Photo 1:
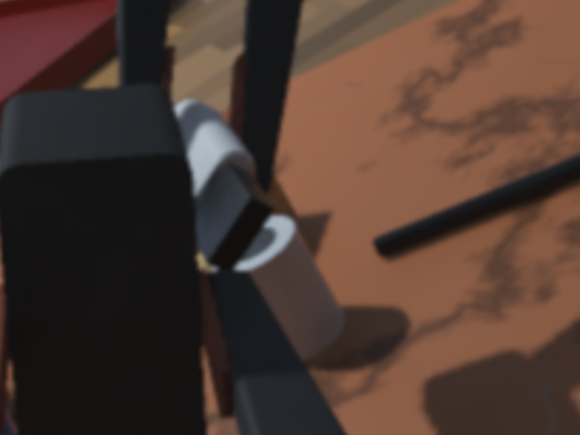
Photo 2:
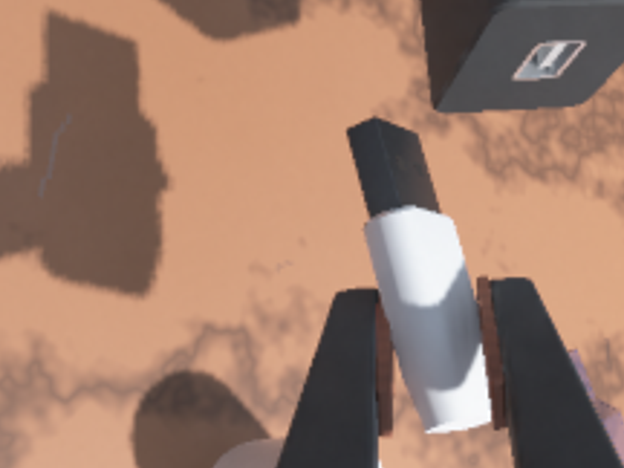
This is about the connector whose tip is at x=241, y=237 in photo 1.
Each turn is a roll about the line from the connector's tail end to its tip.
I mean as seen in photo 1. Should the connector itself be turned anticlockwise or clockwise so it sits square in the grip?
Anticlockwise
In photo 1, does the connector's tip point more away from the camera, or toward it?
Toward
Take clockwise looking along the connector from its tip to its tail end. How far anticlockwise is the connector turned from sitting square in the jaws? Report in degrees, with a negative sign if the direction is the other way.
-25
